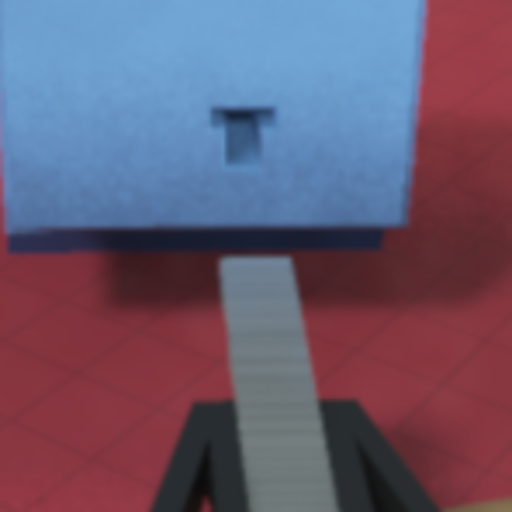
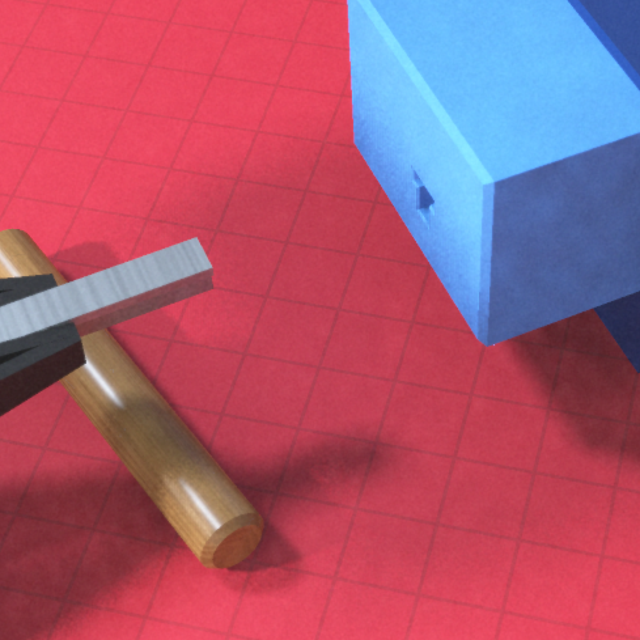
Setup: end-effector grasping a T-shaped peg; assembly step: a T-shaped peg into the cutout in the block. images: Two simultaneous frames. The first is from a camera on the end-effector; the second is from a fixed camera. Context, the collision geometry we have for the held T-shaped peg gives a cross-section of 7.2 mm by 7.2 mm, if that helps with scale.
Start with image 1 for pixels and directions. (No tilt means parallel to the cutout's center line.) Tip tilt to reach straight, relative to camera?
1.5° away from the camera.

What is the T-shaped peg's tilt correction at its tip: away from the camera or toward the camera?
The tip needs 1.5° away from the camera.

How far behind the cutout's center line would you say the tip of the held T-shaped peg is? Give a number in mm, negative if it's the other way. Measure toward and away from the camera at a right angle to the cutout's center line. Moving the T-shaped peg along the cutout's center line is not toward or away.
-0.4
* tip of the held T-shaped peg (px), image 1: (254, 287)
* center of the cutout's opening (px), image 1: (242, 138)
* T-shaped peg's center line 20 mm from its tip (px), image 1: (270, 401)
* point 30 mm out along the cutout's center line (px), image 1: (262, 254)
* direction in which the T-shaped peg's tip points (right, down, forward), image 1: [0.01, -0.59, 0.81]
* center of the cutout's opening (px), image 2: (422, 201)
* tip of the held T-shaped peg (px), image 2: (207, 267)
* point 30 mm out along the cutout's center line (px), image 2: (253, 259)
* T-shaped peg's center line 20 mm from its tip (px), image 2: (88, 309)
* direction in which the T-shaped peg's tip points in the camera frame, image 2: [0.91, -0.35, 0.23]
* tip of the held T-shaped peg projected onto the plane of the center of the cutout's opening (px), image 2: (418, 195)
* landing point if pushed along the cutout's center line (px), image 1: (230, 137)

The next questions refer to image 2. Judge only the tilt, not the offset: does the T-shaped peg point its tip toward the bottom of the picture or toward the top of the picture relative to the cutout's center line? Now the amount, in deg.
1.1 degrees up
